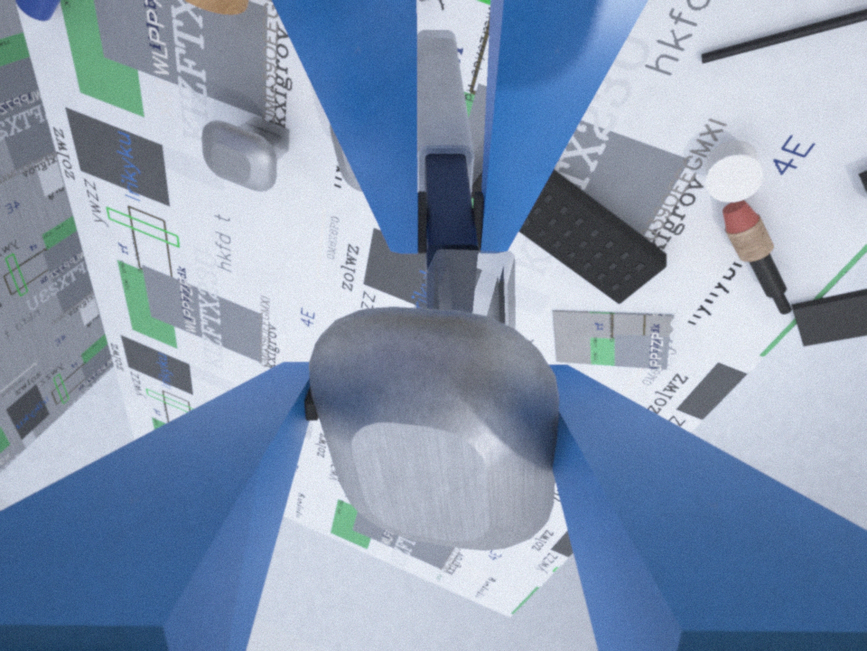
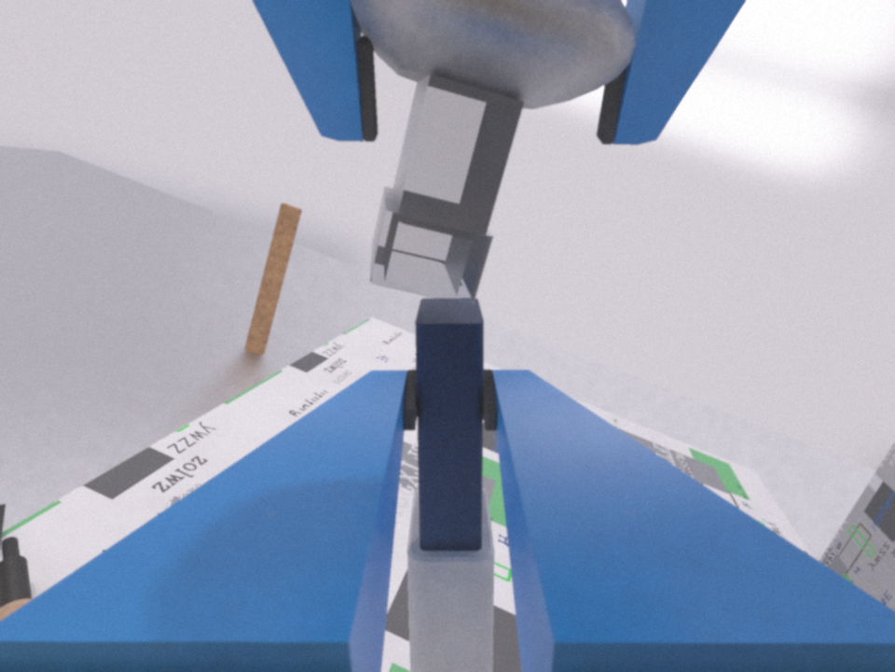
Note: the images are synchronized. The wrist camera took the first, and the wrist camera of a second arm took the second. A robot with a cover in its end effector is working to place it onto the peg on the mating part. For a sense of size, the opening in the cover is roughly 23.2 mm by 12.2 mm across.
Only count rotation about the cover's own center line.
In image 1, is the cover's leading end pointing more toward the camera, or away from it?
Away

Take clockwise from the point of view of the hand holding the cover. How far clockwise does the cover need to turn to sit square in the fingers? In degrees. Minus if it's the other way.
6.7

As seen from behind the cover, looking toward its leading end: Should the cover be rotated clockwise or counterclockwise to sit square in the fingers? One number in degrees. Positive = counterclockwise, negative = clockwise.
-6.7

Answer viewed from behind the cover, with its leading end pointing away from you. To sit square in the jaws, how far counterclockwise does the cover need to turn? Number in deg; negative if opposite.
-6.7
